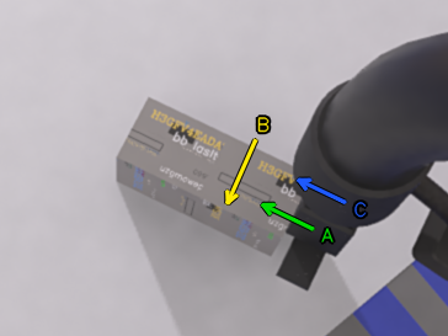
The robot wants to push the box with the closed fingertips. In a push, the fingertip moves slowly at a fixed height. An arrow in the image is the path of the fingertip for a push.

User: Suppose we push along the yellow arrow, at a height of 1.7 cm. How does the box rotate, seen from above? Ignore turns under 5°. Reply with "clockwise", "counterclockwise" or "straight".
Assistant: clockwise

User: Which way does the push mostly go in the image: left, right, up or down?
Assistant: down

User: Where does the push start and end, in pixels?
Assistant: From (255, 140) to (227, 202)
